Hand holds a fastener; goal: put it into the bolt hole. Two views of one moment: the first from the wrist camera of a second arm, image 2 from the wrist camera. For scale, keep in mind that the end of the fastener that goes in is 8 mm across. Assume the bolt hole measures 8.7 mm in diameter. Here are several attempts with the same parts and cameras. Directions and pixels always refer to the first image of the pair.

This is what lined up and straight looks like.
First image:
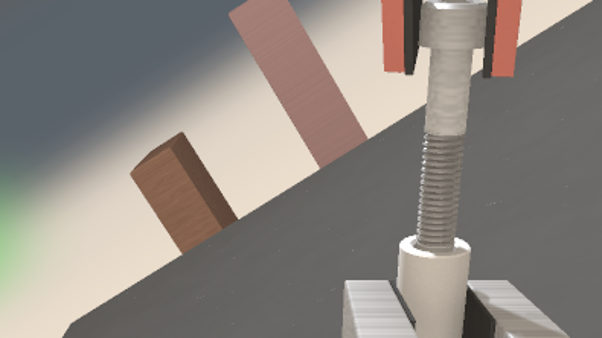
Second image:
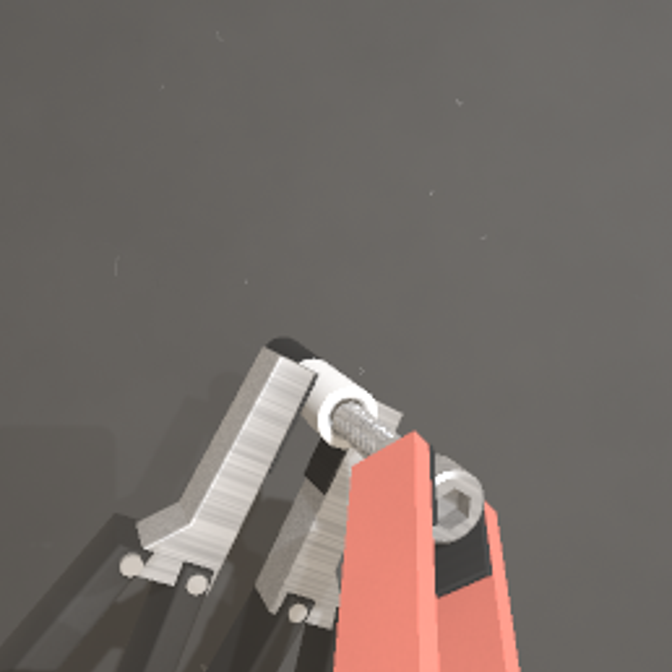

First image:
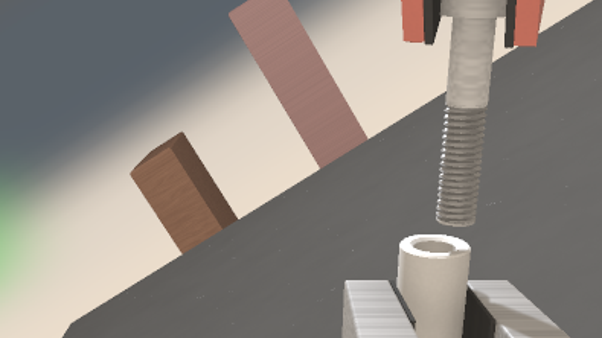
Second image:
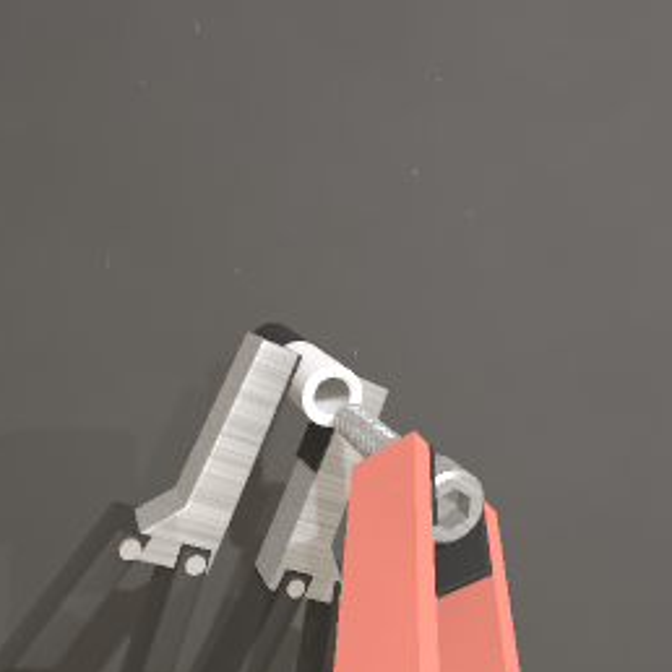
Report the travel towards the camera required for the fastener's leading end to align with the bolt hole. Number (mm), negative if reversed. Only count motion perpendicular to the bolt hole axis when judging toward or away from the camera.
-1.6
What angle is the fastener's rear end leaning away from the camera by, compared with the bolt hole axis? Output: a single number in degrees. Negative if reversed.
0
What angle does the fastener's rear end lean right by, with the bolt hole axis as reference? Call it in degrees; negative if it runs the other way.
0
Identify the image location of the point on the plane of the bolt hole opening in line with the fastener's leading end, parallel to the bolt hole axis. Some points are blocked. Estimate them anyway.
(452, 248)
